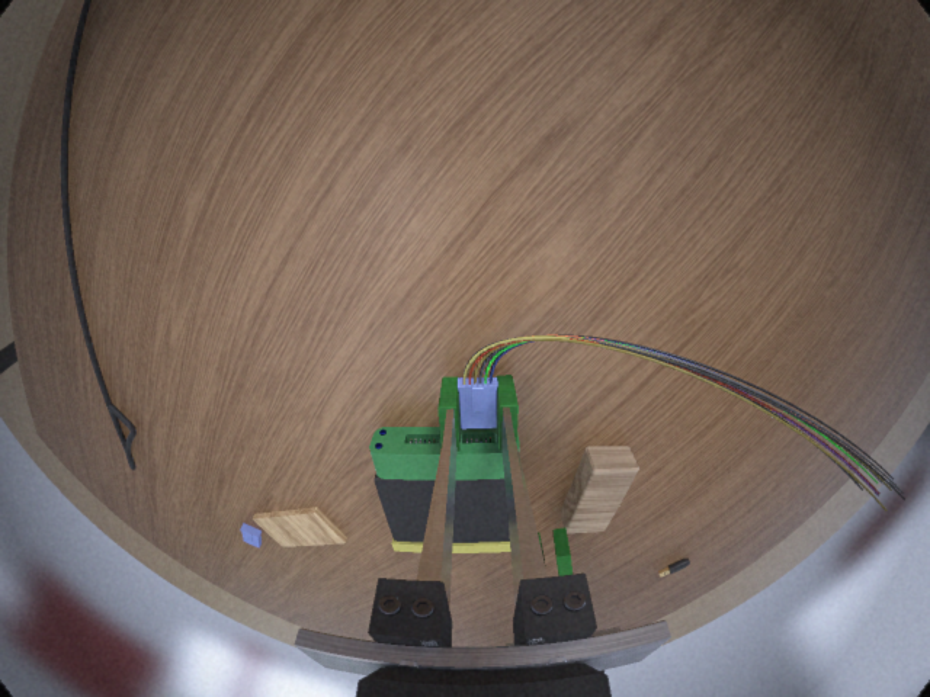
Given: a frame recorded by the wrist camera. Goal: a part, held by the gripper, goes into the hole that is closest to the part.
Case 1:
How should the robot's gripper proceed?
It's lined up and straight, so push it straight in.

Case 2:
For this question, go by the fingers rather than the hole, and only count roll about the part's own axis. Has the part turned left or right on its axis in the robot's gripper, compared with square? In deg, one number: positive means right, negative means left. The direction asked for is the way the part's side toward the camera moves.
0.0

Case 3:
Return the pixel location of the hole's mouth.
[478, 438]

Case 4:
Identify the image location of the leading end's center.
[478, 424]

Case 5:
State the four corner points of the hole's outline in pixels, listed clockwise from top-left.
[461, 433], [495, 432], [496, 442], [461, 443]

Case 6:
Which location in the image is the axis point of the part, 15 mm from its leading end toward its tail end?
[478, 400]

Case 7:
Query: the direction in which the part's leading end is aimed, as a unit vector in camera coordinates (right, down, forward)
[0.04, 0.89, 0.46]

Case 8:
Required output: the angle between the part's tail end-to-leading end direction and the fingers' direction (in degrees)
88.9

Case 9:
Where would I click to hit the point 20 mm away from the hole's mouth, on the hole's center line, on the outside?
[477, 408]

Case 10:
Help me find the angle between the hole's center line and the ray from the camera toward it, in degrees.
48.4

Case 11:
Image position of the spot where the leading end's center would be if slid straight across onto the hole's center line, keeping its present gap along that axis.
[478, 423]

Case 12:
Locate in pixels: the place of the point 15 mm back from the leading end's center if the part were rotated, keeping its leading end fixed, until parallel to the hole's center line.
[478, 400]

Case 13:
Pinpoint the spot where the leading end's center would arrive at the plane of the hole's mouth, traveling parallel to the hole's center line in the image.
[479, 438]
